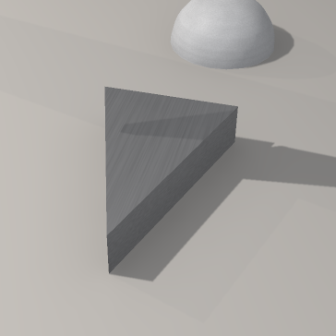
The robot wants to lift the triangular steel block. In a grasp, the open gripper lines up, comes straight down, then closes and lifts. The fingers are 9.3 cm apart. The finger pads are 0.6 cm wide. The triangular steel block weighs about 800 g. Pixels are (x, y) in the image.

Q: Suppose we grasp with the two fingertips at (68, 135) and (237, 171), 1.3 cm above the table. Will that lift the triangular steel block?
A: Yes.
